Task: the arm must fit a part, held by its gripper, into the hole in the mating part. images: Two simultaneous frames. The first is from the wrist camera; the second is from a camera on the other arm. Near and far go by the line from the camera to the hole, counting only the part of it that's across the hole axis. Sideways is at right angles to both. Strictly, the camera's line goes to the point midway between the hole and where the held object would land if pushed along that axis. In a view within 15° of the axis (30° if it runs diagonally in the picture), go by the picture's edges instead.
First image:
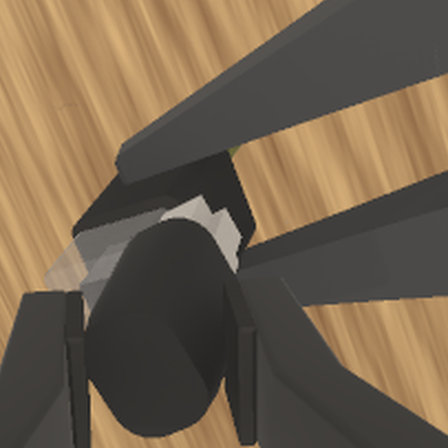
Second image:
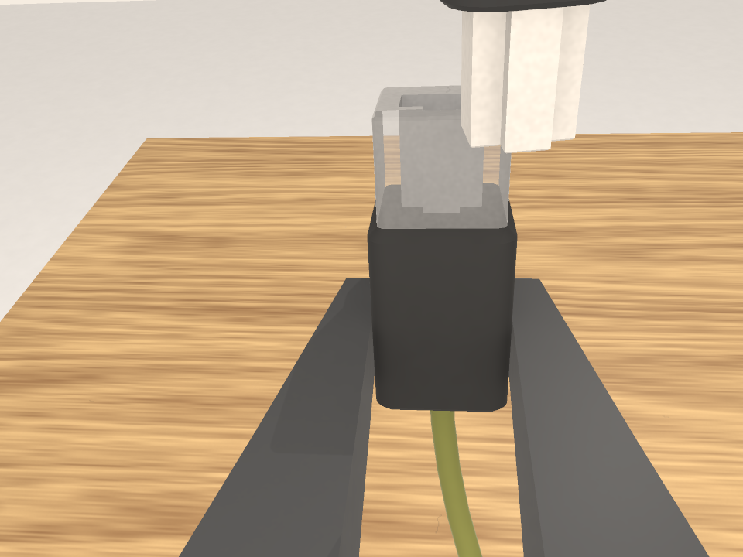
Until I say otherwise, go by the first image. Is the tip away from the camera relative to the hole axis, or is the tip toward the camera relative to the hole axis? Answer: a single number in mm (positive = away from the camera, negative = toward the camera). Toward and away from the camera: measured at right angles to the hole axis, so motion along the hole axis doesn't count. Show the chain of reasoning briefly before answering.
The first image: tip at [201, 237], hole at [111, 313]
The second image: tip at [515, 133], hole at [441, 99]
Let g be the gap along the axis, d the offset away from the first image's camera, and s the offset to the right in the first image
s ≈ 5.1 mm
In the first image it looks -16.8 mm out along the axis: 0.56 g + 0.83 d - 0.02 s = -16.8
In the second image it looks -3.9 mm out along the axis: 0.97 g + 0.19 d - 0.14 s = -3.9
Solving: g = 0.8 mm, d = -20.6 mm
=> -20.6
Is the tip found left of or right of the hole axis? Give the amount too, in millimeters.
Right, 5.1 mm
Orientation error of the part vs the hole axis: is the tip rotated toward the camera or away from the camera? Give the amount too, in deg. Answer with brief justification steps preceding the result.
If it were straight, the part would be seen about 29° from end-on
It's seen about 25° from end-on
Its tail end leans 29 - 25 = 4° toward the camera, so its tip points away from the camera
=> Away, 4°
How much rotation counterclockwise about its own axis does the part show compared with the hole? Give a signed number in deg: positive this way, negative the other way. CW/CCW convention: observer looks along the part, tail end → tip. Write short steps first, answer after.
Across its tip, its midline runs from [182, 204] to [220, 269]
Matched to the hole, that would run from [187, 202] to [215, 271]
So it's rolled about 8° counterclockwise
=> 8
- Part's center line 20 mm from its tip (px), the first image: [178, 294]
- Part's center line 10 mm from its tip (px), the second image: [521, 44]
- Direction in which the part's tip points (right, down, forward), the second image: [0.07, 0.82, 0.57]
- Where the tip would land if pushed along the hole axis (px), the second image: [515, 139]
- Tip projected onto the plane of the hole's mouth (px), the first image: [202, 235]
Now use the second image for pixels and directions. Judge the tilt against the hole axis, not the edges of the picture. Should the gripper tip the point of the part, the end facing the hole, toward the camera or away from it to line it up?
Toward the camera
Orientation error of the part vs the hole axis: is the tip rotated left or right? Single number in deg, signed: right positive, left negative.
0
